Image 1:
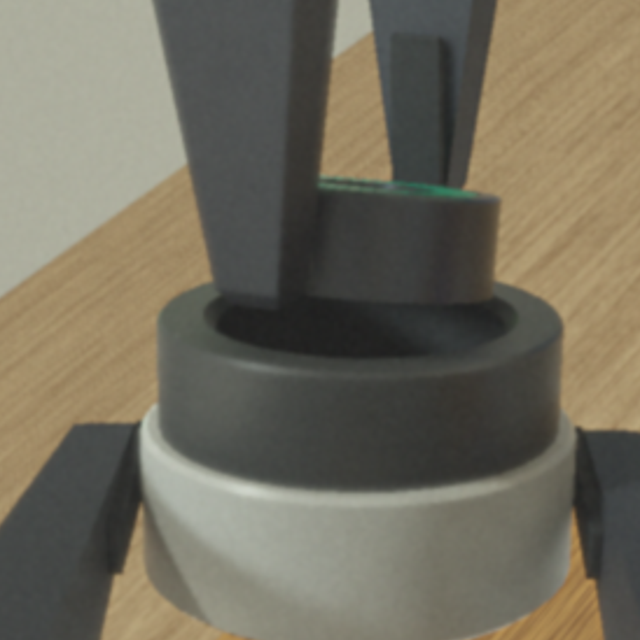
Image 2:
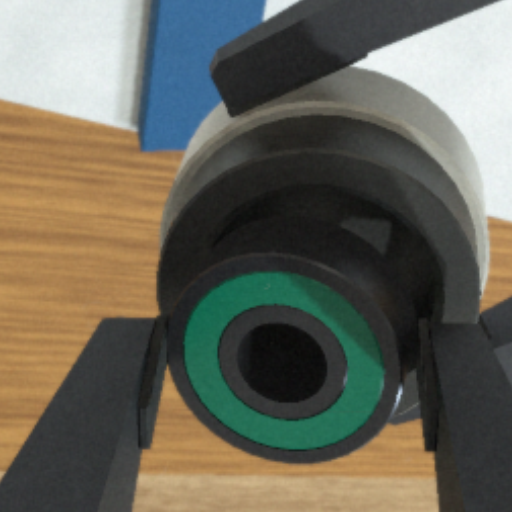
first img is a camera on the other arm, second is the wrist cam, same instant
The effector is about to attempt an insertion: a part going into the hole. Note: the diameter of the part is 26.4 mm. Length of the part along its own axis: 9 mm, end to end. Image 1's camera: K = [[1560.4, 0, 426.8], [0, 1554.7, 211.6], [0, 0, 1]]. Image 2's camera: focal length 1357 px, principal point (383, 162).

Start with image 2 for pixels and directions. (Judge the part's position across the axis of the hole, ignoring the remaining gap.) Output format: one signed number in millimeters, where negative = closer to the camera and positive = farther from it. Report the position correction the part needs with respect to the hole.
-1.9
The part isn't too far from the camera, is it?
Yes, it is.
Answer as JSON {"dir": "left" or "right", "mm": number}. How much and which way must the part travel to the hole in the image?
{"dir": "right", "mm": 1.4}
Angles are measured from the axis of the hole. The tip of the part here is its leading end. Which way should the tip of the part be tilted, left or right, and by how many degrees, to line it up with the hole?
Left, 9 degrees
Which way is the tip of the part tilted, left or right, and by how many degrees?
Right, 9 degrees
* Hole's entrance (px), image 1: (361, 312)
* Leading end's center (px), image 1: (352, 282)
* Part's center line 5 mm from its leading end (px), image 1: (356, 229)
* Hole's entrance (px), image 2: (318, 298)
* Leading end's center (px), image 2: (302, 321)
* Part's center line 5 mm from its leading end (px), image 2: (291, 343)
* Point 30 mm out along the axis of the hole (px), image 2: (296, 455)
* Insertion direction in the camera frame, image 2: [0.02, -0.40, 0.91]
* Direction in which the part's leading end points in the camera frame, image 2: [0.18, -0.39, 0.90]
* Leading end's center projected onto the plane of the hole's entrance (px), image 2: (303, 311)
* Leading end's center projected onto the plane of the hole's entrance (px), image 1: (351, 305)
